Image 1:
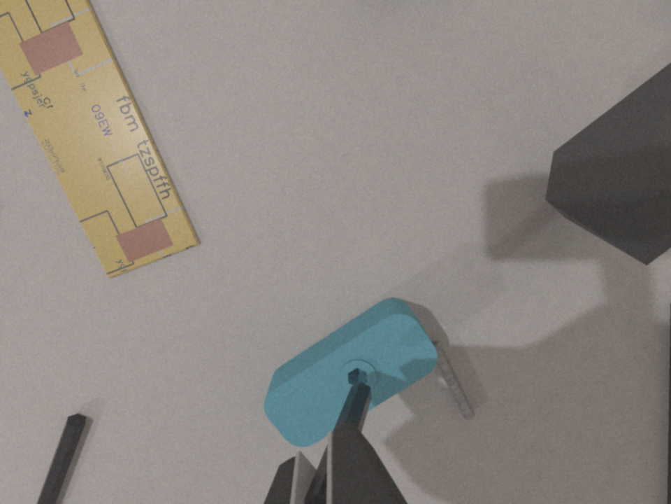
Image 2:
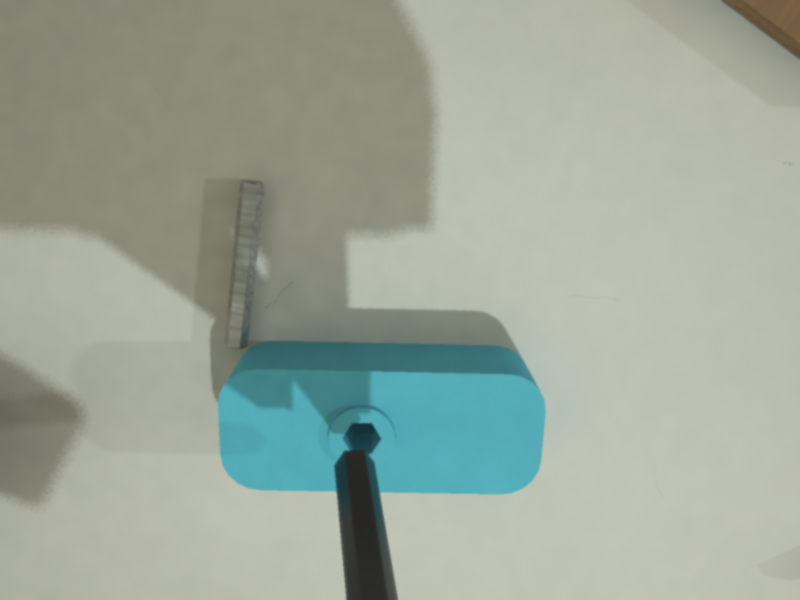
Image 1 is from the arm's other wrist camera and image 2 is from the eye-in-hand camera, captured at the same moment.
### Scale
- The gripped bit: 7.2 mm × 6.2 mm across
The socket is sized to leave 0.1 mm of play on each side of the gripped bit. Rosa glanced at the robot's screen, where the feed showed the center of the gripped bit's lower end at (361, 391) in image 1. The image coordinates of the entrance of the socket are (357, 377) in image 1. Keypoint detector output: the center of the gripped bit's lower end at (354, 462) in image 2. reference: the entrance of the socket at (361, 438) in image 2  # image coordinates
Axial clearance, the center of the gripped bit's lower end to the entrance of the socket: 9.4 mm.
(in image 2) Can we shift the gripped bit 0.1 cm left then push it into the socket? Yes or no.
No. That move goes the wrong way. Tilt the gripped bit's tail end 9° left and 11° towards the camera, pivoting on its leading end. Shift the gripped bit 0.1 cm right. Then push it straight in.
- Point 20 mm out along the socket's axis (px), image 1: (361, 413)
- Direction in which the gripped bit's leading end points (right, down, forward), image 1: [0.23, -0.12, 0.97]
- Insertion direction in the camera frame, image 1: [0.00, -0.21, 0.98]
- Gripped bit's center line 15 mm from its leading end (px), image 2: (362, 524)
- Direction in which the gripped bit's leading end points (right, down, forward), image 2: [-0.15, -0.44, 0.89]
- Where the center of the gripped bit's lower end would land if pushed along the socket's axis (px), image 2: (356, 438)
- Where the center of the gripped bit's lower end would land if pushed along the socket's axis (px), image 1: (359, 376)
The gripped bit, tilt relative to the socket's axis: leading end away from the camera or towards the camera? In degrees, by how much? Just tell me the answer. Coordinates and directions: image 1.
6° away
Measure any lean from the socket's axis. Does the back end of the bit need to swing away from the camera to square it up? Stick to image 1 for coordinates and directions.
Yes
